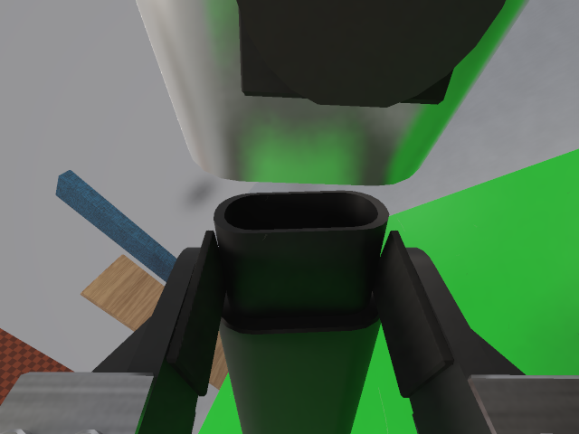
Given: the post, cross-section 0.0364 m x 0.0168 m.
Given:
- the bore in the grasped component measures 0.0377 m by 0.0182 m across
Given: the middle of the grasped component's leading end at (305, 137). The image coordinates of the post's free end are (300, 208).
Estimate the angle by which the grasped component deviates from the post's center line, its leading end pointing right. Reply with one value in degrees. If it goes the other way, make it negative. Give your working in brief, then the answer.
Leading end at (305, 137)
10 mm back along its center line: (312, 85)
If it were straight, that would be at (307, 77)
The difference has a component of 4.7 px right
At about 6.24 px/mm, that's 4.7 / 6.24 = 0.8 mm
Its back end leans asin(0.8 / 10) = 5° that way, so its leading end points left
=> -5
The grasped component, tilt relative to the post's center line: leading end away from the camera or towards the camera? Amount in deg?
Away, 25 degrees
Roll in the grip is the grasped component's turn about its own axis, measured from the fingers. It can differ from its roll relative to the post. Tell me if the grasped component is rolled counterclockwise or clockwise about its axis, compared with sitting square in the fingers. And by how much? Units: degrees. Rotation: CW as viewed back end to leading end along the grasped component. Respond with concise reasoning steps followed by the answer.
Across its leading end, its midline runs from (190, 133) to (418, 142)
Square in the fingers, that would run from (190, 133) to (418, 141)
So it's rolled about 0°
=> 0 degrees
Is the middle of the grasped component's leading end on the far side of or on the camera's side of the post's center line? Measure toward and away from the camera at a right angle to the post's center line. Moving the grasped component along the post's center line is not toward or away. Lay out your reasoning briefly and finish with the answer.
Leading end at (305, 137), post at (300, 208)
Gap along the axis ≈ 14.8 mm
Pushed straight on, it lands at (303, 206)
Its miss has a component of 2.2 px away from the camera
Scale that way ≈ 2.3 px/mm
Offset = 2.2 / 2.3 = 1.0 mm
=> Far side
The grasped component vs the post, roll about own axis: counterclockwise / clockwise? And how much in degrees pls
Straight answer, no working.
Clockwise, 3 degrees
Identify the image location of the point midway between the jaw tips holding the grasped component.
(321, 86)
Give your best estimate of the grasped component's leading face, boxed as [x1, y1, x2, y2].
[188, 100, 420, 186]
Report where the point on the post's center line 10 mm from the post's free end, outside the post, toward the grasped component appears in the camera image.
(301, 164)
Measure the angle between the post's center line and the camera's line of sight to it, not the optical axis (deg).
60 degrees
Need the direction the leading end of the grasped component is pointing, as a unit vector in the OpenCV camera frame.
[-0.03, 0.57, 0.82]
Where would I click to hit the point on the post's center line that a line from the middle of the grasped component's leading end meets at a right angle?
(302, 139)
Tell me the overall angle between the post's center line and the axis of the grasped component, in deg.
25 degrees
